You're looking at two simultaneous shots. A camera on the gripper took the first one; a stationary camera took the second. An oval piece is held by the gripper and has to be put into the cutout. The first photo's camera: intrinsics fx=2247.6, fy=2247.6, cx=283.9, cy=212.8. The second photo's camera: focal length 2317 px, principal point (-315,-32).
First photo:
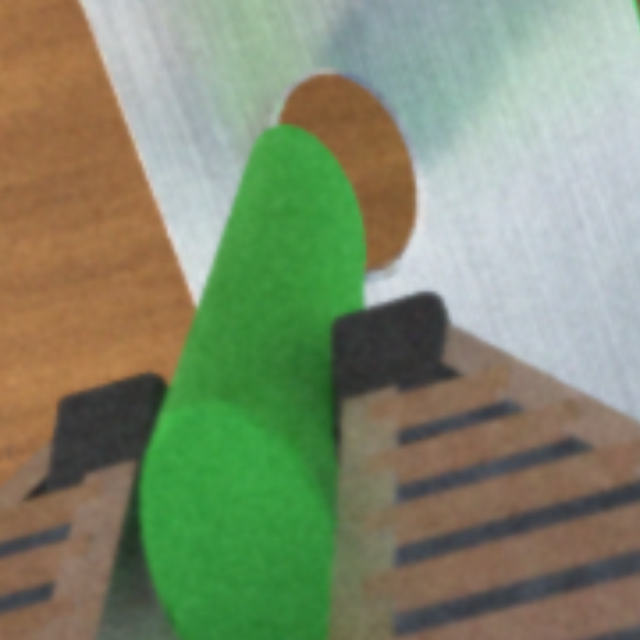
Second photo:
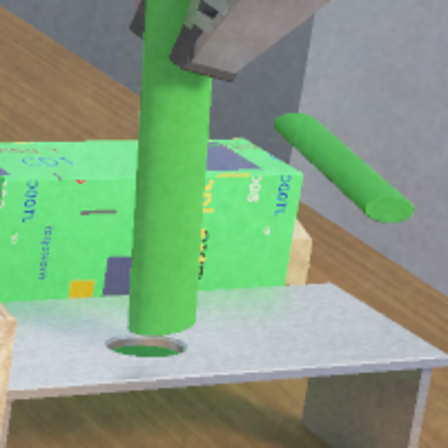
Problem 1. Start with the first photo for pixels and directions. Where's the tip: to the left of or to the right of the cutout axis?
Left

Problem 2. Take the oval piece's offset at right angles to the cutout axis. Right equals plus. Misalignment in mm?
-5 mm

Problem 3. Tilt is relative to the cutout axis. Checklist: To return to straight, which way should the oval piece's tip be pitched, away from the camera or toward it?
The tip should be pitched 7° toward the camera.

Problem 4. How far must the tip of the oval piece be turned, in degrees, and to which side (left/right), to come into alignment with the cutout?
3 degrees, left
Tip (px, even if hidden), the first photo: (305,216)
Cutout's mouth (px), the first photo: (347,176)
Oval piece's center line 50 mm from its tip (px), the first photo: (284,347)
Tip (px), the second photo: (161,326)
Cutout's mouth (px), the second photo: (146,345)
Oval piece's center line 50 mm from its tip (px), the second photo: (173,137)
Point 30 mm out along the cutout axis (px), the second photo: (163,231)
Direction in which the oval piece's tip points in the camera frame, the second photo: [0.01, 0.95, 0.31]
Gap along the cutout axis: 7 mm
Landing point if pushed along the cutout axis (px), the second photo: (157,353)
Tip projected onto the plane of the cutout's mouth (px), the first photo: (302,195)

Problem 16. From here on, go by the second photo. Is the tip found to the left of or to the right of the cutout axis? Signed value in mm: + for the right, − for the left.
3
